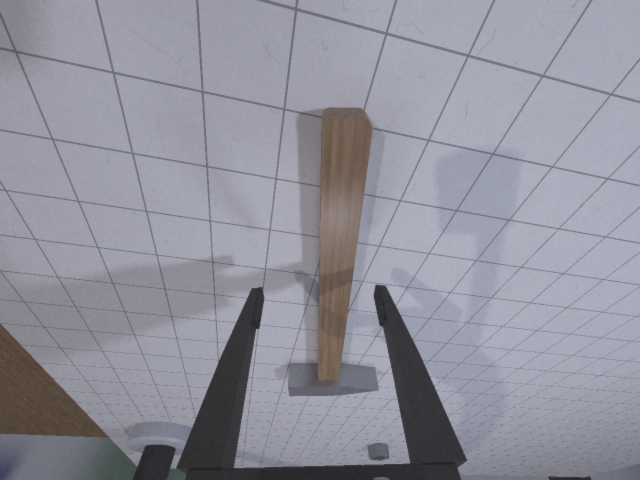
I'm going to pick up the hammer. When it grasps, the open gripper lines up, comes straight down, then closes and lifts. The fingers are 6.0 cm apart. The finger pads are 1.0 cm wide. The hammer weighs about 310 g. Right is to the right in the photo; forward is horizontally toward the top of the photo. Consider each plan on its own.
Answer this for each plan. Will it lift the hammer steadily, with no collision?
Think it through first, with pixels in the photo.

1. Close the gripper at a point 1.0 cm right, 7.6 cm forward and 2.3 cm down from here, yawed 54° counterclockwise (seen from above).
Open fingertips: [302, 186] and [391, 68]
Their height above the table: 1.0 cm
Way in: clear.
The fingers overlap it by 0.7 cm from their tips.
They meet a corner or a slope.
That's too steep for friction to hold.
Answer: No.

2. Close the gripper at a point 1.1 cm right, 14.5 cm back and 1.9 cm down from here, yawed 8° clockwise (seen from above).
Open fingertips: [299, 372] and [362, 375]
Their height above the table: 1.4 cm
Way in: clear.
The fingers overlap it by 0.3 cm from their tips.
Width at the pads: 2.0 cm
Once gripped, the pads press on it about 5° from head-on.
Weight: about 310 g
Center of mass: [325, 369], 0.3 cm horizontally from the middle of where it's gripped
The pads can hold that.
Answer: Yes.

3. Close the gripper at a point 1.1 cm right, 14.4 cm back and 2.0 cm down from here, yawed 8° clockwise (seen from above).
Open fingertips: [299, 370] and [362, 372]
Their height above the table: 1.2 cm
Way in: clear.
The fingers overlap it by 0.4 cm from their tips.
Width at the pads: 2.0 cm
Once gripped, the pads press on it about 5° from head-on.
Weight: about 310 g
Center of mass: [325, 369], 0.3 cm horizontally from the middle of where it's gripped
The pads can hold that.
Answer: Yes.

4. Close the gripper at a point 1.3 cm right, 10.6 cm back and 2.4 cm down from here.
Open fingertips: [298, 348] and [368, 346]
Their height above the table: 0.8 cm
Way in: clear.
The fingers overlap it by 0.8 cm from their tips.
Width at the pads: 2.0 cm
Once gripped, the pads press on it head-on.
Weight: about 310 g
Center of mass: [325, 369], 3.7 cm horizontally from the middle of where it's gripped
The pads can hold that.
Answer: Yes.

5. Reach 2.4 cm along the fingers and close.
Open fingertips: [268, 260] and [367, 258]
Their height above the table: 0.9 cm
Way in: clear.
The fingers overlap it by 0.8 cm from their tips.
Width at the pads: 2.0 cm
Once gripped, the pads press on it head-on.
Weight: about 310 g
Center of mass: [325, 369], 14.4 cm horizontally from the middle of where it's gripped
That's more twist than the pads can resist.
Answer: No.
